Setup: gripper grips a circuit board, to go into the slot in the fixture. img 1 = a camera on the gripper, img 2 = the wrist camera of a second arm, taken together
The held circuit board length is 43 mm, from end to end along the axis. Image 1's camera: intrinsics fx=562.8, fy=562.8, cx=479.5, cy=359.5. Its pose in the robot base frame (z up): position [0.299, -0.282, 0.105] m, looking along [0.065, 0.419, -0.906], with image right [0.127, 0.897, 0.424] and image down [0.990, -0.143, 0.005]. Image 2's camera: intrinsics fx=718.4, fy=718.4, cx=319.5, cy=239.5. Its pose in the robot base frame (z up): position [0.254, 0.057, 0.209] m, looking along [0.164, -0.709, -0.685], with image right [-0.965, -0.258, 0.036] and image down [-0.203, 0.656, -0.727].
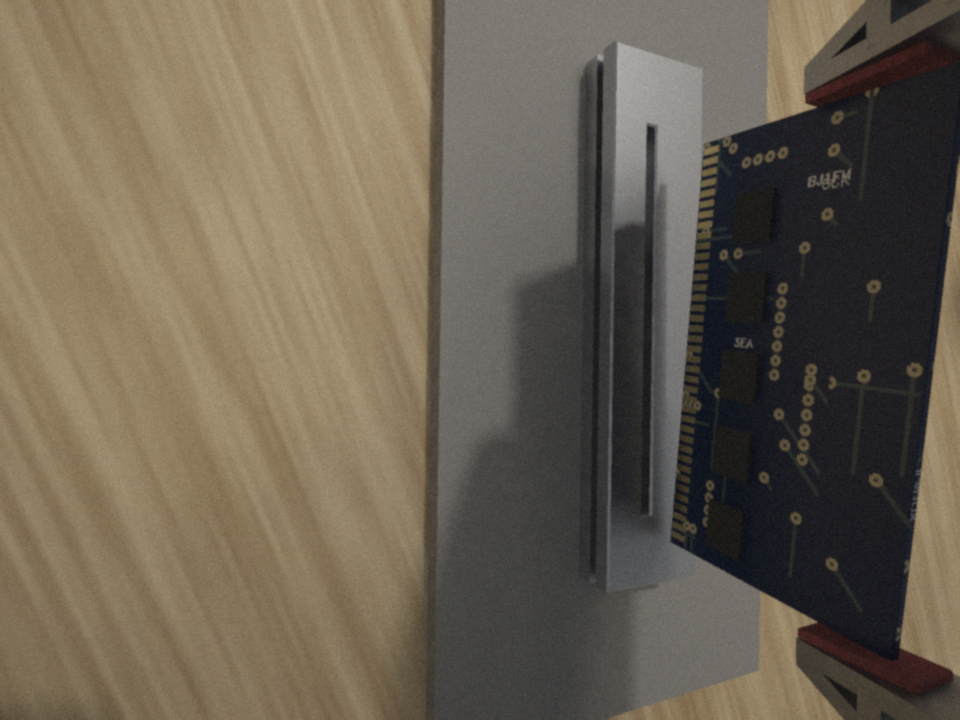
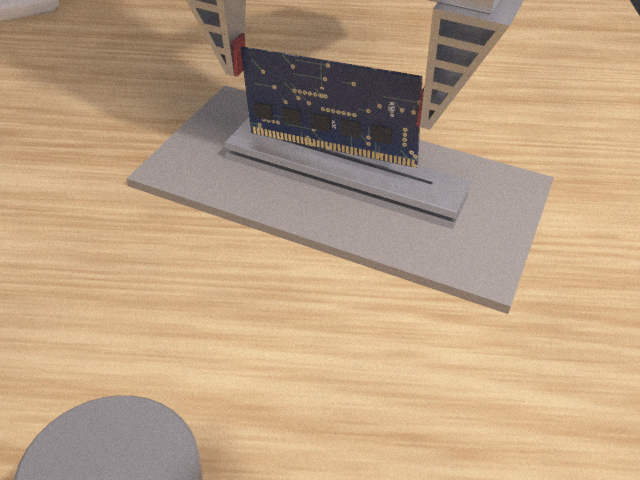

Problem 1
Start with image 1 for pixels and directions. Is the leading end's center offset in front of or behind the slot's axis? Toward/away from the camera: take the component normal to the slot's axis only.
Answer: Behind
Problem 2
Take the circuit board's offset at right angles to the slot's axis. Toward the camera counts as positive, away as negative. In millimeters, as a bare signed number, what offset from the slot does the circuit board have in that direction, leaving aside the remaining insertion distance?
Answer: -4.6
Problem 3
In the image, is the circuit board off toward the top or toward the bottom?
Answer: Bottom
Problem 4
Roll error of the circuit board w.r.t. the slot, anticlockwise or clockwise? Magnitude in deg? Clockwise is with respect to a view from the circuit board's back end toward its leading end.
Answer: 0°
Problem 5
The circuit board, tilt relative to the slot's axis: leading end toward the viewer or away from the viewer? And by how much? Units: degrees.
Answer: 1° away
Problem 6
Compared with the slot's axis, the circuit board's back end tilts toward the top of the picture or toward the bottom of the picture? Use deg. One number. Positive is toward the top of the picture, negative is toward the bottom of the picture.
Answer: -5
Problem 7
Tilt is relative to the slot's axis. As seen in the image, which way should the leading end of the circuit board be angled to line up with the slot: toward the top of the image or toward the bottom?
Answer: bottom
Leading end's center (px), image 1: (688, 348)
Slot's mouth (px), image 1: (649, 320)
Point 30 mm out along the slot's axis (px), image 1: (781, 309)
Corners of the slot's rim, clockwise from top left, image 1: (647, 130), (656, 132), (650, 508), (642, 509)
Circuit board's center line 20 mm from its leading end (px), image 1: (777, 358)
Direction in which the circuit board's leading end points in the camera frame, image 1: [-0.41, -0.10, 0.91]
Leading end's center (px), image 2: (331, 149)
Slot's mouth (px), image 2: (346, 157)
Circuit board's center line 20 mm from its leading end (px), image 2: (329, 109)
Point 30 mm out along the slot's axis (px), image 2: (351, 100)
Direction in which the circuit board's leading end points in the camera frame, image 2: [0.05, 0.76, 0.65]
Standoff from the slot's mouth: 5.9 mm
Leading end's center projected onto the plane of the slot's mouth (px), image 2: (330, 160)
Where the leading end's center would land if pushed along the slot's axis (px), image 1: (667, 349)
